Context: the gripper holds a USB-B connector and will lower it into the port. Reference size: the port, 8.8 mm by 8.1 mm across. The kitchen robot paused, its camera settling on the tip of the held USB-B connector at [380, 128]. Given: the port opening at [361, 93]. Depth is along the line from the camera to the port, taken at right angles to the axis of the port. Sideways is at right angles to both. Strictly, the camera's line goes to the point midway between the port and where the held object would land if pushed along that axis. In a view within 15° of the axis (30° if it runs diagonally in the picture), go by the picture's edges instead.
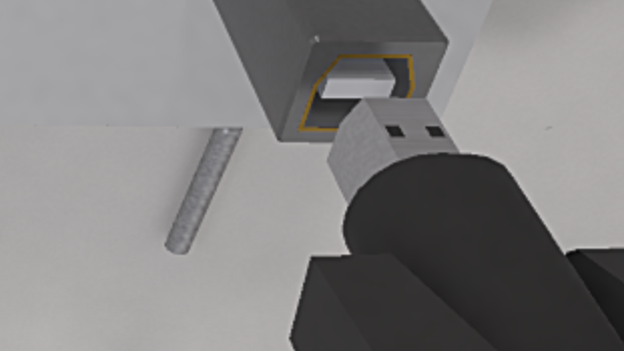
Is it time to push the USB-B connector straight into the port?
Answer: Yes. It's lined up and straight, so slide it straight in.
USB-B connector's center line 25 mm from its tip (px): [481, 306]
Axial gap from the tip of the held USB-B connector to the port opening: 6.0 mm
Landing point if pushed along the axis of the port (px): [360, 93]
